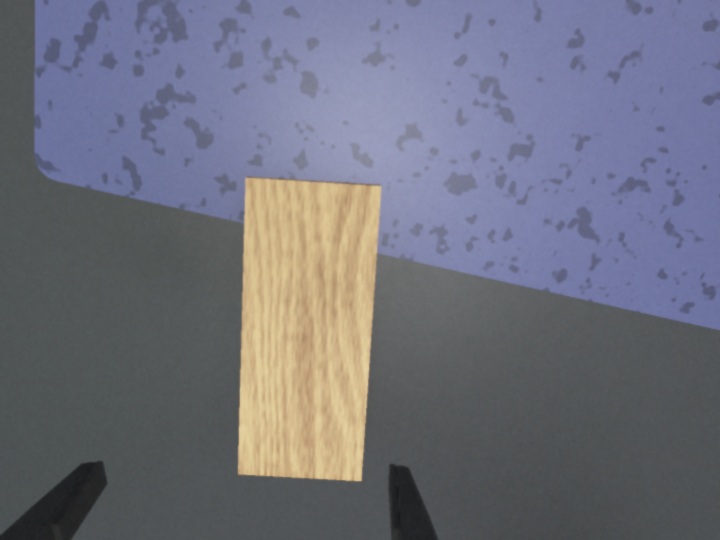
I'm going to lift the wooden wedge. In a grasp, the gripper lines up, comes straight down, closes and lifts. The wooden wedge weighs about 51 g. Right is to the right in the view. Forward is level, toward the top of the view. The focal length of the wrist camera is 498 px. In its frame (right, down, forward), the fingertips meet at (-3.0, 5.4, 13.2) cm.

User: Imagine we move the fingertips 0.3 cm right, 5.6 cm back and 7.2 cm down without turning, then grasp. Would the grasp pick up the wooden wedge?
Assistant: No
